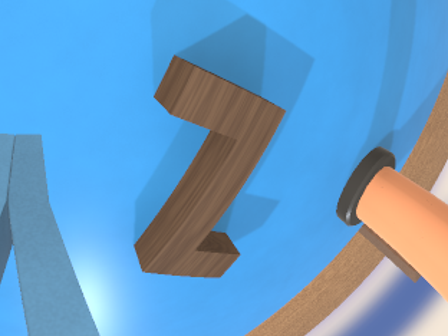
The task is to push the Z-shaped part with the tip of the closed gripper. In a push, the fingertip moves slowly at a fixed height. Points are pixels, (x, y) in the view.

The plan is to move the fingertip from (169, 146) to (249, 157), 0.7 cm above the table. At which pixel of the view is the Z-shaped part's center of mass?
(206, 189)

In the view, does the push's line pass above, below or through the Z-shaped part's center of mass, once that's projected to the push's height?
Above it

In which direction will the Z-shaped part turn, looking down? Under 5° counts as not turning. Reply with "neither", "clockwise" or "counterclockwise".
clockwise
